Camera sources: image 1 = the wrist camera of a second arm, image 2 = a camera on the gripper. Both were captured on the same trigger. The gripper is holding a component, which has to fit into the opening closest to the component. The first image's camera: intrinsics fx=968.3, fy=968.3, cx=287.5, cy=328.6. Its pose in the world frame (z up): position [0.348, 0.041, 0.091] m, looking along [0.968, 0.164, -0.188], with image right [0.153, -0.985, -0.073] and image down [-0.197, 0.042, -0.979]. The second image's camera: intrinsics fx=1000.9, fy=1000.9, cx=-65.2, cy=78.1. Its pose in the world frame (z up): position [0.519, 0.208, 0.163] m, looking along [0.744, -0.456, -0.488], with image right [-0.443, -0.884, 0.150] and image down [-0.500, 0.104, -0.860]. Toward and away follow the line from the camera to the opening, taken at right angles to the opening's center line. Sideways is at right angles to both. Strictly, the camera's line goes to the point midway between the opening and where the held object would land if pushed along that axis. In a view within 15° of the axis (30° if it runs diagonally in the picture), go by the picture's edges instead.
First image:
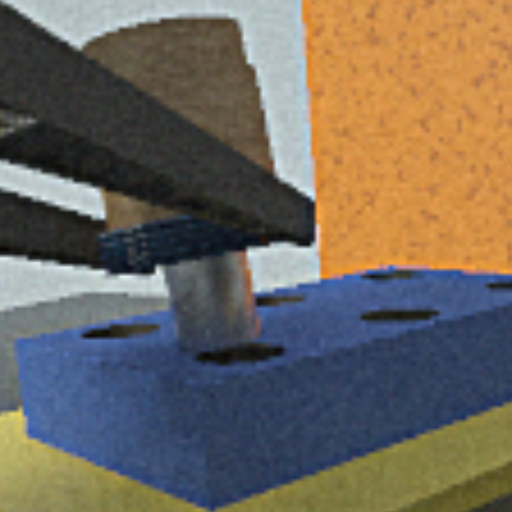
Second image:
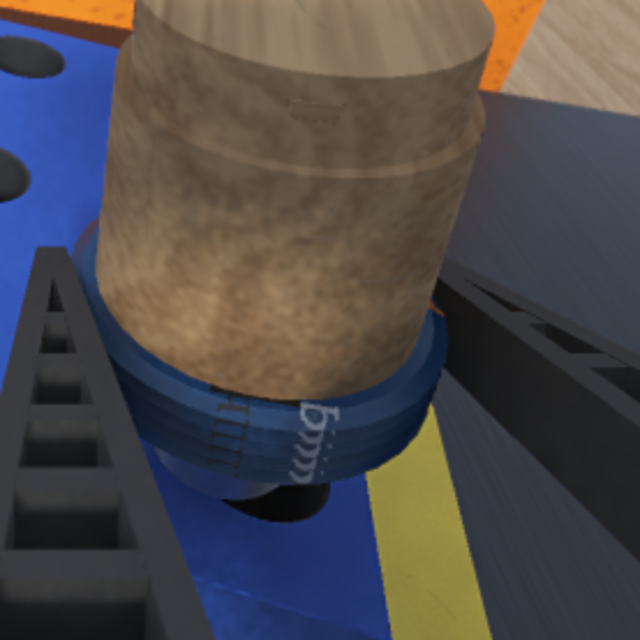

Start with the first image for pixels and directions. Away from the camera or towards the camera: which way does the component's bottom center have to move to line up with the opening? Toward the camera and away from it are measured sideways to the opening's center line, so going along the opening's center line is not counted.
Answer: Towards

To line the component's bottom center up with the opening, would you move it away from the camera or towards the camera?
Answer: Towards

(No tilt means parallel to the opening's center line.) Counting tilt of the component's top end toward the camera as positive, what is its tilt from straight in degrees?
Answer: -6°

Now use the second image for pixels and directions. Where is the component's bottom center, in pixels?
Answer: (219, 444)

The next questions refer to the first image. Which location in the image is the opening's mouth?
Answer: (240, 353)

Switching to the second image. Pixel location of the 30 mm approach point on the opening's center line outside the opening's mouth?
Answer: (317, 321)

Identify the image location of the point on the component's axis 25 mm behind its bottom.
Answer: (242, 328)

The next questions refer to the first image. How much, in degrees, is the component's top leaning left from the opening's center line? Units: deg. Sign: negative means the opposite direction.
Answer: +6

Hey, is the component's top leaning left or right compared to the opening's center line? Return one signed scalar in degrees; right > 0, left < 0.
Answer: -6

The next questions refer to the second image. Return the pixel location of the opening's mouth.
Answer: (255, 457)

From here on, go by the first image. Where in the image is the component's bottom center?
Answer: (221, 345)

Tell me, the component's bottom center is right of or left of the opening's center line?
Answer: Left

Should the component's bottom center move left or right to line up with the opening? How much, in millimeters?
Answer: 5 mm right

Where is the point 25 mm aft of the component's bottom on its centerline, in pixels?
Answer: (202, 251)

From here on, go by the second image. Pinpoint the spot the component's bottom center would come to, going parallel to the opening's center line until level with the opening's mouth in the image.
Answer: (216, 451)

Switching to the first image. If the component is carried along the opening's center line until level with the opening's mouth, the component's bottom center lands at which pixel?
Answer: (222, 351)
